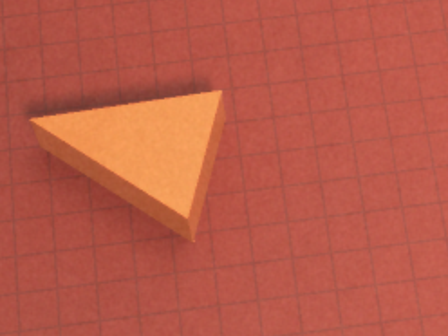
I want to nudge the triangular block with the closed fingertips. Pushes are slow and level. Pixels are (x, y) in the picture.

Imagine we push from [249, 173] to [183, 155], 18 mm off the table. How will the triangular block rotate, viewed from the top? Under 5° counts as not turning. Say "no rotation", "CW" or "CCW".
no rotation
